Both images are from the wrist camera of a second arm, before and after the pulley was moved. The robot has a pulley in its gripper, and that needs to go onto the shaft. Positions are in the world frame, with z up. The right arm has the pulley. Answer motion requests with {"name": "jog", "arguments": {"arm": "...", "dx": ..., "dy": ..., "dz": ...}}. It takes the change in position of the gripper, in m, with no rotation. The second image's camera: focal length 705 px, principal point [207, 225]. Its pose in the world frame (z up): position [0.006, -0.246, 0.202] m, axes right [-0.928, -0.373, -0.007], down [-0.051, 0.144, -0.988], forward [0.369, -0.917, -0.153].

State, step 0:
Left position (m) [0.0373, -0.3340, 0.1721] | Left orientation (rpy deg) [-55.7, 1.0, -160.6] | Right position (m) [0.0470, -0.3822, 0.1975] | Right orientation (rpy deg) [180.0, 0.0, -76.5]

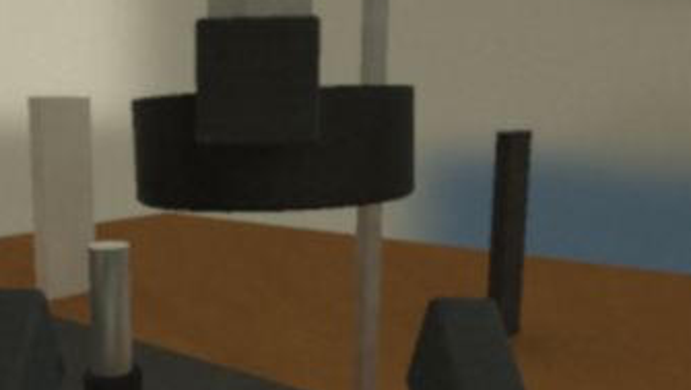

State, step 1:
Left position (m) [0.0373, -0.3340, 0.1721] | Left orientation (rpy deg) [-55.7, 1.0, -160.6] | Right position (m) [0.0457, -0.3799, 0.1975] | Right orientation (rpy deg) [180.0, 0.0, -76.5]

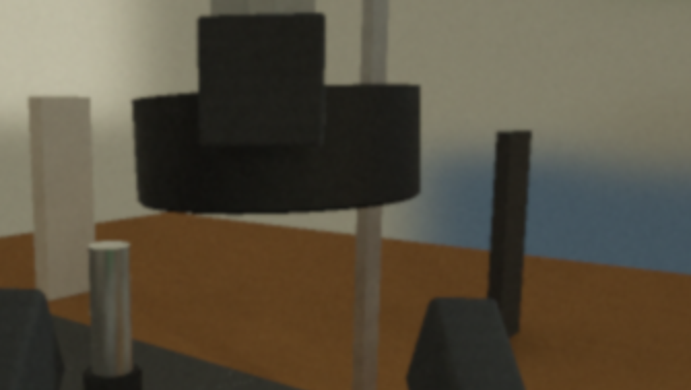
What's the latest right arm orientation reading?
[180.0, 0.0, -76.5]
